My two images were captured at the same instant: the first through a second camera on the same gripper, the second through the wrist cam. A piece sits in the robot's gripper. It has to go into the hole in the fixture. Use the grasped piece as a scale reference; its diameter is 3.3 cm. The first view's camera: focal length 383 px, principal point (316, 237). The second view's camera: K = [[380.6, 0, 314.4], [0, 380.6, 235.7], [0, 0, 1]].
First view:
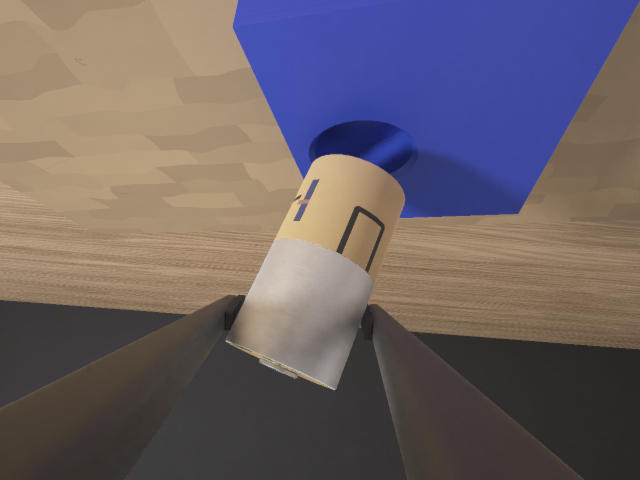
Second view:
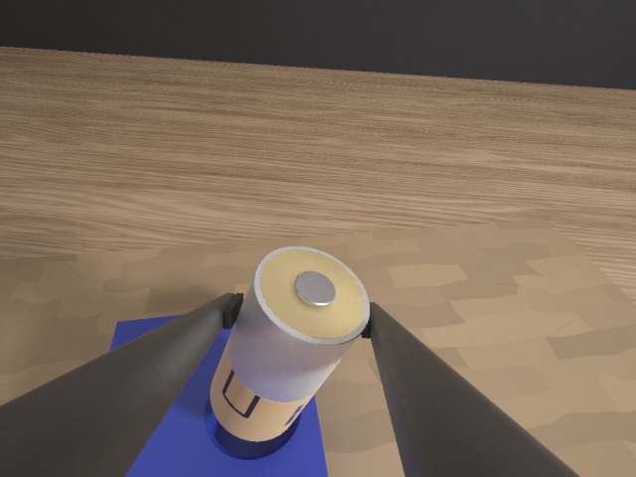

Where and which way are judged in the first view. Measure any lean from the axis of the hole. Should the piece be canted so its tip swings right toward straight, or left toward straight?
Left
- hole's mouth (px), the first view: (362, 156)
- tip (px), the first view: (356, 186)
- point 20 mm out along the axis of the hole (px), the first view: (361, 208)
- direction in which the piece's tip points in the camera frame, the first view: [0.38, -0.86, 0.35]
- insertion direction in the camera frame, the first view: [0.07, -0.92, 0.39]
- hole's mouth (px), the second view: (253, 407)
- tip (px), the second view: (255, 393)
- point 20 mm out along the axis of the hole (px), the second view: (249, 380)
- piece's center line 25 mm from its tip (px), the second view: (275, 358)
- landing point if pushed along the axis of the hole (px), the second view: (258, 409)
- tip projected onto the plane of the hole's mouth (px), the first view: (357, 155)
